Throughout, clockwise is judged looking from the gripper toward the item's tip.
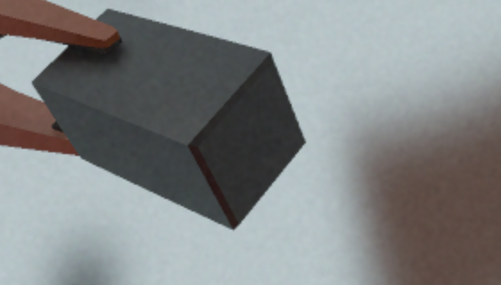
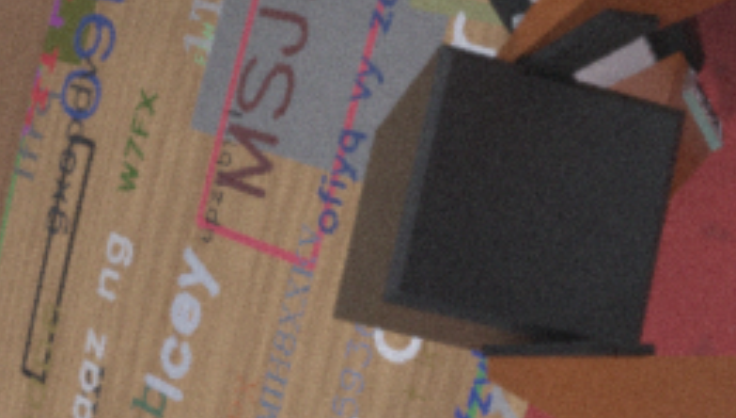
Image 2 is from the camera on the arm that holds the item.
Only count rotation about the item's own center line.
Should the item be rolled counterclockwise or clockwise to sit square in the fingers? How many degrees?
Counterclockwise, 11°
